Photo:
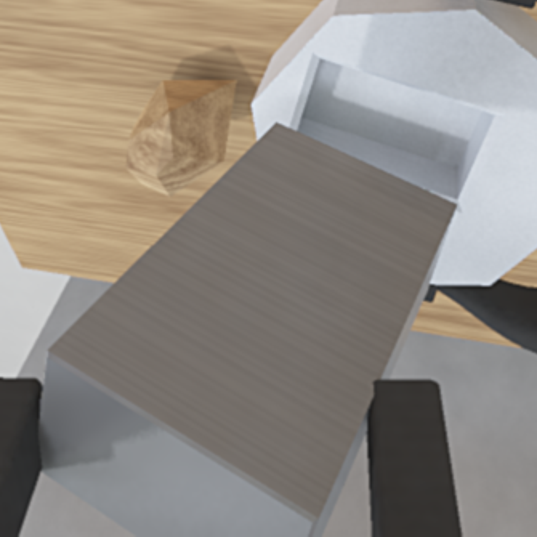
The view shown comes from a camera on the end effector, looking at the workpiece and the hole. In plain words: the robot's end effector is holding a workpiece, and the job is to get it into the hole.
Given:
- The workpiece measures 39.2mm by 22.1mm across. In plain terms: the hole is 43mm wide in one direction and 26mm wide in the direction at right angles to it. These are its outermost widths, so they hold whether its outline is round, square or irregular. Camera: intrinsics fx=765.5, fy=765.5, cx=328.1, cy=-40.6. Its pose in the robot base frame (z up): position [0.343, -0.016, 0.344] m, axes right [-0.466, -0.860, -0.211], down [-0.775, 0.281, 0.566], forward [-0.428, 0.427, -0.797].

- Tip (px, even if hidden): (351, 204)
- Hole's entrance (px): (390, 135)
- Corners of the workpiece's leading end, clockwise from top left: (278, 123), (455, 204), (425, 287), (259, 205)
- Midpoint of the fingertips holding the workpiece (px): (208, 408)
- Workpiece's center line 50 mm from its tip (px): (225, 393)
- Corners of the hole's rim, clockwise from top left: (318, 62), (495, 119), (458, 205), (290, 150)
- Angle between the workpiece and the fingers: 24.2°
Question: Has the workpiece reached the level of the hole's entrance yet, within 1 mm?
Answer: No
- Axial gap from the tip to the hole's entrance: 30.0 mm
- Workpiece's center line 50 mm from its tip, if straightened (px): (311, 435)
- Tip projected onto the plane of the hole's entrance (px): (365, 122)
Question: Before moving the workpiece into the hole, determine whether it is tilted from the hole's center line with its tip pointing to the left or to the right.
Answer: Right
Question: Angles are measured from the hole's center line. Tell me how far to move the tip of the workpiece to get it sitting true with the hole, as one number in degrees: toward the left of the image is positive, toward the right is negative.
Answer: 15.2°
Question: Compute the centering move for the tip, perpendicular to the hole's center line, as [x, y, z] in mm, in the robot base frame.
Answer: [-5.3, -3.9, 0.3]
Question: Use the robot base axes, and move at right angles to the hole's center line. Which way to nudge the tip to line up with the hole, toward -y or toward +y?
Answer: -y
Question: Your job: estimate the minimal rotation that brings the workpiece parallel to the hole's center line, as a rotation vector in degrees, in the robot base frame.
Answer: [11, -10, -4]
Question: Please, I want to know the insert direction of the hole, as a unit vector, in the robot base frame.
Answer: [-0.18, 0.17, -0.97]
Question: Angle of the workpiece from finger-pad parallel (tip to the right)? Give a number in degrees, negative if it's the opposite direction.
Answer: 23.3
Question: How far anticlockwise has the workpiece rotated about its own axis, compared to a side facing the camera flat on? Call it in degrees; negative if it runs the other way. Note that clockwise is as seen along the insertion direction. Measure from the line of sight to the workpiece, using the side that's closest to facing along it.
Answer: 14.0
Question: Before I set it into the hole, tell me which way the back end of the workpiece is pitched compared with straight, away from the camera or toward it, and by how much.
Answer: Toward the camera by 2.8°
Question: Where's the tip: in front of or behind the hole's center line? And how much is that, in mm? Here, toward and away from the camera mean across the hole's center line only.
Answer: In front, 2.5 mm
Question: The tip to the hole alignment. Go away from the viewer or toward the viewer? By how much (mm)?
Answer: Away, 2.5 mm
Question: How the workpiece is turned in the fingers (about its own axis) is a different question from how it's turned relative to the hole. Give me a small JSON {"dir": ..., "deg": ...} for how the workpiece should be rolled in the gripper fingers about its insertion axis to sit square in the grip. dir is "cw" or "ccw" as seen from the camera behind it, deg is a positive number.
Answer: {"dir": "ccw", "deg": 13.0}
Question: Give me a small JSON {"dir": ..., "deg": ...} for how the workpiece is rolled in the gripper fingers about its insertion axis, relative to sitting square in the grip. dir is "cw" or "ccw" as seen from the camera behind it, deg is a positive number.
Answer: {"dir": "cw", "deg": 13.0}
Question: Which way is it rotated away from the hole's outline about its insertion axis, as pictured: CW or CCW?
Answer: CCW
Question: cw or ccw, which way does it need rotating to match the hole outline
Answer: cw
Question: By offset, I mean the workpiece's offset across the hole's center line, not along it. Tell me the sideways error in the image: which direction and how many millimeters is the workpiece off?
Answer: Left, 6.1 mm
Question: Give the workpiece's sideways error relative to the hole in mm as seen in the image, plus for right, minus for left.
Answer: -6.1 mm
